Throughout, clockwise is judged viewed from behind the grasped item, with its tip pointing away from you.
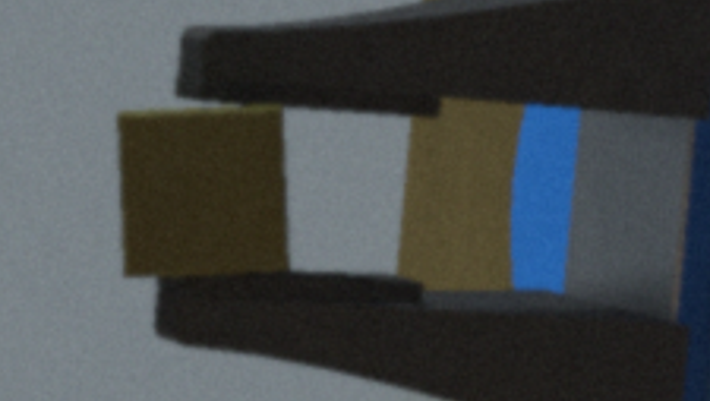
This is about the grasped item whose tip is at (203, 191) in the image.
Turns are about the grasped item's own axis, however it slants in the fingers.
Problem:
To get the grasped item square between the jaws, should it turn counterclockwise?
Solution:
Yes

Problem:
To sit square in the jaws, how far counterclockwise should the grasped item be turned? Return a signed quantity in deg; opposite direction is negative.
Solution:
8
